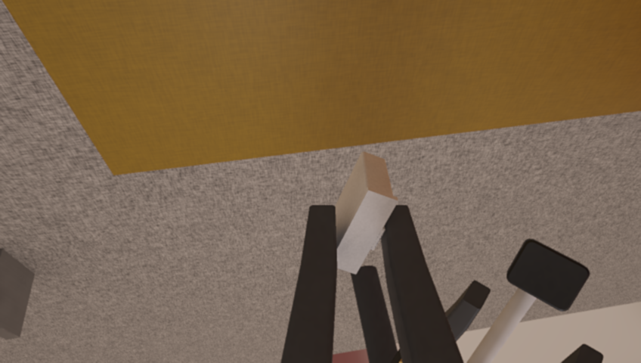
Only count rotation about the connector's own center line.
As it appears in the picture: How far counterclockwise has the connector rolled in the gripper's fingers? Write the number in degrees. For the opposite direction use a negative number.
-21.6

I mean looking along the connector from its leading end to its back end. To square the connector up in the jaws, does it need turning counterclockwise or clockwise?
clockwise
